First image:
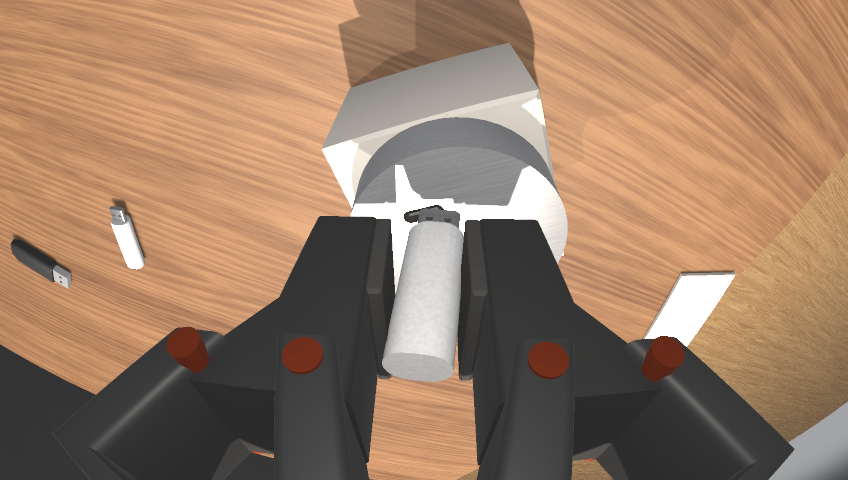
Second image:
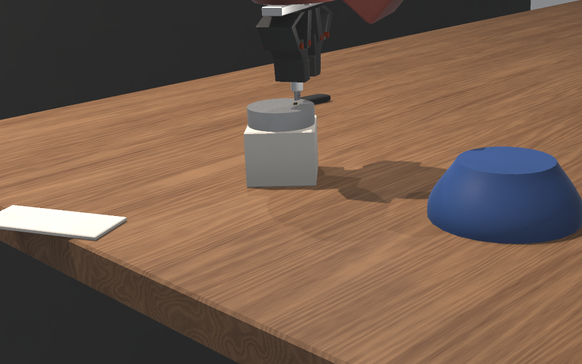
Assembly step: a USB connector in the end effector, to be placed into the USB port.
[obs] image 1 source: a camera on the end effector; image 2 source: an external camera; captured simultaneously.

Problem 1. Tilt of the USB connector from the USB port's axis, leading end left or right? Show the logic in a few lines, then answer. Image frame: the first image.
Leading end at (439, 213)
30 mm back along its center line: (422, 336)
If it were straight, that would be at (441, 334)
The difference has a component of 19.4 px left
At about 6.51 px/mm, that's 19.4 / 6.51 = 3.0 mm
Its back end leans asin(3.0 / 30) = 6° that way, so its leading end points right
So: Right
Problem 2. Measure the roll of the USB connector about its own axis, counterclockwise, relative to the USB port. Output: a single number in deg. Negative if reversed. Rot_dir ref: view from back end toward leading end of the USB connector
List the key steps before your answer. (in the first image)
Across its leading end, its midline runs from (420, 212) to (459, 215)
Matched to the USB port, that would run from (420, 216) to (459, 210)
So it's rolled about 18° clockwise
So: -18
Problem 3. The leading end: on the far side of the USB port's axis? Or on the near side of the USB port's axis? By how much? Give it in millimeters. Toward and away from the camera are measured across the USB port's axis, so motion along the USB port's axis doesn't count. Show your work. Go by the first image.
The first image: leading end at (439, 213), USB port at (423, 213)
The second image: leading end at (297, 99), USB port at (295, 103)
Let g be the gap along the axis, d the offset away from the first image's camera, and s the offset to the right in the first image
s ≈ 3.4 mm
In the first image it looks -0.2 mm out along the axis: 0.61 g + 0.79 d - 0.02 s = -0.2
In the second image it looks 2.7 mm out along the axis: 0.98 g + 0.08 d - 0.2 s = 2.7
Solving: g = 3.7 mm, d = -3.0 mm
So: Near side, 3.0 mm
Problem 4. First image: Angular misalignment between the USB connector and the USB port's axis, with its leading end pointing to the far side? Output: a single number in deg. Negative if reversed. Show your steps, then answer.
If it were straight, the USB connector would be seen about 38° from end-on
It's seen about 40° from end-on
Its back end leans 40 - 38 = 2° to the far side, so its leading end points to the near side
So: -2
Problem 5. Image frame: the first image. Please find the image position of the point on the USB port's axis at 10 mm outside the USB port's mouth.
(422, 245)
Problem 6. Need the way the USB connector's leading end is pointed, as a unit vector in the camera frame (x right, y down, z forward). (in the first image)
[0.13, -0.68, 0.73]
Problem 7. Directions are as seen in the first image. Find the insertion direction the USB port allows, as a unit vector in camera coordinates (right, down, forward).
[0.03, -0.66, 0.75]
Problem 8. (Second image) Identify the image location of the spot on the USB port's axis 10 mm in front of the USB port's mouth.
(294, 90)
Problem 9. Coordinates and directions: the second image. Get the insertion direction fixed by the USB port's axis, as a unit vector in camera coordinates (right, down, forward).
[0.04, 0.95, 0.31]
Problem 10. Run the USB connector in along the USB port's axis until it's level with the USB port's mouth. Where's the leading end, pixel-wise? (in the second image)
(297, 104)
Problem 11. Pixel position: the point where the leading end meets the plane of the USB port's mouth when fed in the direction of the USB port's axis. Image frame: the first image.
(439, 202)
